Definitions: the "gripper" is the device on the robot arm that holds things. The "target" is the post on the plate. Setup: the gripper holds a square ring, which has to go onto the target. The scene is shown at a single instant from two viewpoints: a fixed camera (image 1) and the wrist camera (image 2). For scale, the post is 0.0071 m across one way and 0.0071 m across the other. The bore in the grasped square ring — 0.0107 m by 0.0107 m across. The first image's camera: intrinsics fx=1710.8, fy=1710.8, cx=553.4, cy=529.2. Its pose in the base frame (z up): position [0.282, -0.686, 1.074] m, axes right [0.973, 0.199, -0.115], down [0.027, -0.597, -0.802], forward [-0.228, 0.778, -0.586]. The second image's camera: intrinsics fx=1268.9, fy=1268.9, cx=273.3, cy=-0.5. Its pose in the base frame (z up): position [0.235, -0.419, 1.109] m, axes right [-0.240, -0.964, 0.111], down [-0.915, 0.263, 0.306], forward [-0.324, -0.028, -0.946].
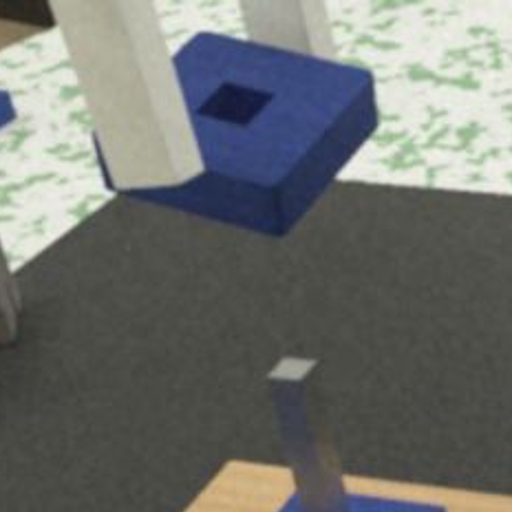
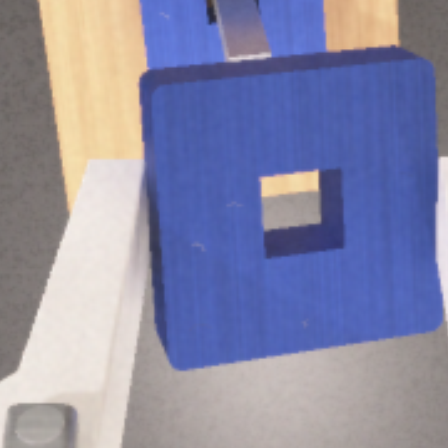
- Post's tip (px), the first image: [292, 369]
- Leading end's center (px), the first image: [244, 156]
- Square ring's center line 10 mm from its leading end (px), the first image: [236, 109]
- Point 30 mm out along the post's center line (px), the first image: [258, 229]
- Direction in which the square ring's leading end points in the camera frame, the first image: [0.01, 0.67, 0.74]
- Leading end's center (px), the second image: [281, 190]
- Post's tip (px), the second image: [252, 74]
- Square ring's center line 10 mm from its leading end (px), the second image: [301, 210]
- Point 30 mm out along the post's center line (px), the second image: [271, 148]
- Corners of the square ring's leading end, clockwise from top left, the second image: [137, 70], [404, 43], [414, 300], [155, 339]
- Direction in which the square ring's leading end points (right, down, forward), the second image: [-0.25, -0.12, 0.96]
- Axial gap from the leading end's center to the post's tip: 44.5 mm
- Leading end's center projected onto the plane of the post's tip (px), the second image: [250, 72]
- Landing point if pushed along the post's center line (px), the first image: [294, 368]
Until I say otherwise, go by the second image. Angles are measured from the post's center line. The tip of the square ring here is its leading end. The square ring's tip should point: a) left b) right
b
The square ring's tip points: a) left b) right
a
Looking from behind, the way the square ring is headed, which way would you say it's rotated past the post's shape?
Clockwise.
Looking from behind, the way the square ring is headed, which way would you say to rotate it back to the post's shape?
Counterclockwise.
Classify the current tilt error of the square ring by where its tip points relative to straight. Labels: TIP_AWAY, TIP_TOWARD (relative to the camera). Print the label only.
TIP_AWAY
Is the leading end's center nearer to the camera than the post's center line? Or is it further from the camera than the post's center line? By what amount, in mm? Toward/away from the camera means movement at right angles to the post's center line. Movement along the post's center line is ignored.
0.6 mm nearer
